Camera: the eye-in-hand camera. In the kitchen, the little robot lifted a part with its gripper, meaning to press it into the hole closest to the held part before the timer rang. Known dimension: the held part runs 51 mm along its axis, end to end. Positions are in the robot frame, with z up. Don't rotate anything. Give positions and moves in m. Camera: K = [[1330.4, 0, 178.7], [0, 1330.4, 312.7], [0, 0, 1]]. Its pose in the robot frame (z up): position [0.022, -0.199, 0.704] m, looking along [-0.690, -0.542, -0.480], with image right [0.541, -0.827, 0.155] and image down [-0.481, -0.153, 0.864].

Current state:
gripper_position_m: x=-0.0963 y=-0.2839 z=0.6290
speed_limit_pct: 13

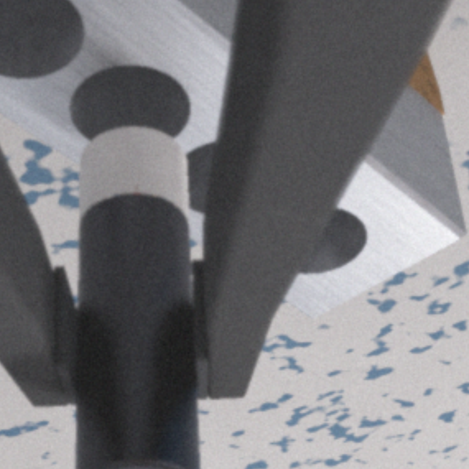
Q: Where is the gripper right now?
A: x=-0.0963 y=-0.2839 z=0.6290

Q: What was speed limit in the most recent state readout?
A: 13%

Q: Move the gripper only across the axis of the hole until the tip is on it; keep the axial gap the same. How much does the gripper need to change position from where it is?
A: x=0.0036 y=0.0024 z=-0.0006
